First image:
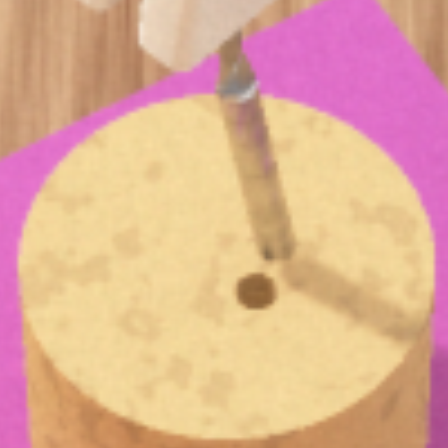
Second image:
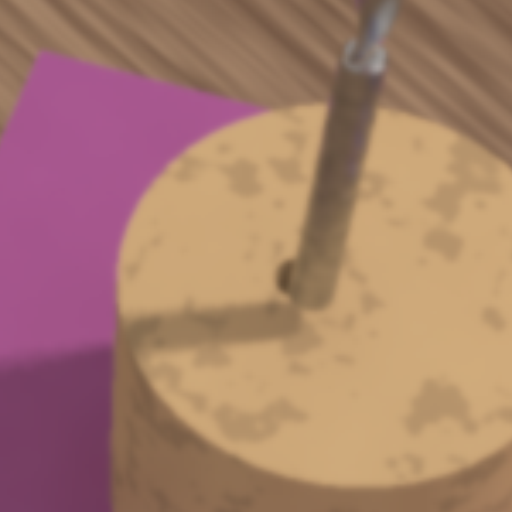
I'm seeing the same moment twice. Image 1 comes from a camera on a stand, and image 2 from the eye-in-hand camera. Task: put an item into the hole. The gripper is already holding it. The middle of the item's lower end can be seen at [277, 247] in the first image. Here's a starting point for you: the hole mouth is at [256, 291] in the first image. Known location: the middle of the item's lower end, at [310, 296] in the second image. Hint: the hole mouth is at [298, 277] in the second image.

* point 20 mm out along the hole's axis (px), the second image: [322, 89]
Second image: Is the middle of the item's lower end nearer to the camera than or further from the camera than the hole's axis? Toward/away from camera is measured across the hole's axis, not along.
nearer
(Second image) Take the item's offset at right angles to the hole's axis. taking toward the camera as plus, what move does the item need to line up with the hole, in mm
-3 mm
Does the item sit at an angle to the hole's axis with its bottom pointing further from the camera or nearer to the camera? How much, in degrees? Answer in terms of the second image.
nearer, 7.5 deg
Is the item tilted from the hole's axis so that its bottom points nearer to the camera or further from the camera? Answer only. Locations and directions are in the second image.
nearer
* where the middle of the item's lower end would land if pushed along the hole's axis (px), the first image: [277, 262]
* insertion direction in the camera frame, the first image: [-0.02, 0.54, 0.84]
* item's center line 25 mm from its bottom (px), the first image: [229, 60]
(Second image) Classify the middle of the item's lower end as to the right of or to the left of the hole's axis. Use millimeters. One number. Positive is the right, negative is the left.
1
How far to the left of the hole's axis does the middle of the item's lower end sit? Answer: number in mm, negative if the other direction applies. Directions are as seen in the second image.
-1
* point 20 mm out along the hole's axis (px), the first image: [256, 134]
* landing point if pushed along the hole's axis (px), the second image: [308, 314]
